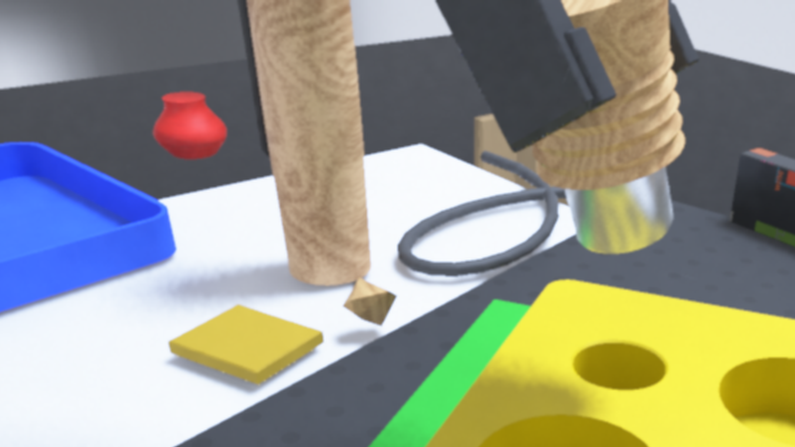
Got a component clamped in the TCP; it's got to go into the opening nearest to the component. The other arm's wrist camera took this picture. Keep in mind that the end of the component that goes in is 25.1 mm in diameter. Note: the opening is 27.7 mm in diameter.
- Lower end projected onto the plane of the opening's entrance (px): [611, 379]
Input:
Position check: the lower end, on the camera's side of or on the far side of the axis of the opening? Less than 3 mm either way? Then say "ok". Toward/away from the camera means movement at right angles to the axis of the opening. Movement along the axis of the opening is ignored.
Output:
Camera's side
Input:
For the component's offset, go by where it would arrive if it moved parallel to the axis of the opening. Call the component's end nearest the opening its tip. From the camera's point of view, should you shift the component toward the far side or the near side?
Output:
The far side
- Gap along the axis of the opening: 0.0457 m
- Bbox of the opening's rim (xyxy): [572, 340, 666, 389]
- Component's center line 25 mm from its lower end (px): [606, 135]
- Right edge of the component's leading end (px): [671, 221]
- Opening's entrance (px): [619, 363]
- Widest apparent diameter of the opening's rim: 94 px
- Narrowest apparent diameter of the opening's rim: 48 px
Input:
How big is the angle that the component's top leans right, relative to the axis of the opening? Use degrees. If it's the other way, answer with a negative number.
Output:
-14.7
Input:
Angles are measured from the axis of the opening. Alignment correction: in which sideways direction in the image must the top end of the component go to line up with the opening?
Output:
Right
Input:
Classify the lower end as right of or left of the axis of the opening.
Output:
Left
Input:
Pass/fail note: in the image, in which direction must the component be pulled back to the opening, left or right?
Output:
Right
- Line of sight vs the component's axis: 61.1°
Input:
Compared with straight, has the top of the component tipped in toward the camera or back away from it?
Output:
It has tipped 8.2 degrees in toward the camera.
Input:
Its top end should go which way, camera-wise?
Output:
Away from the camera.
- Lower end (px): [624, 228]
